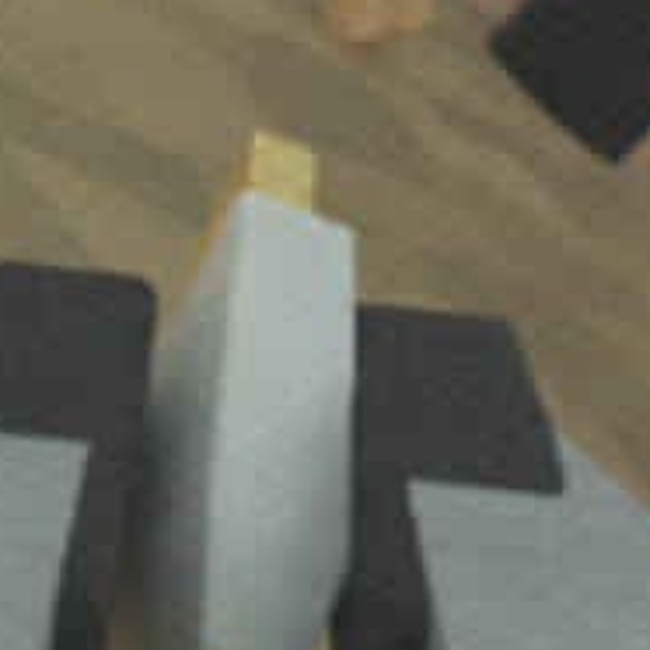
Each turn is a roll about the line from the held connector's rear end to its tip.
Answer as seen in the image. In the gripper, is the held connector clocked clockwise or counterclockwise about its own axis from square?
Clockwise
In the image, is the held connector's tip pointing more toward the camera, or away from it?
Away
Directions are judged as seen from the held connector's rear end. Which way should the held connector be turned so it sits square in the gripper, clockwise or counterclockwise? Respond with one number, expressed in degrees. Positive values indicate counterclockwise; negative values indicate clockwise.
17
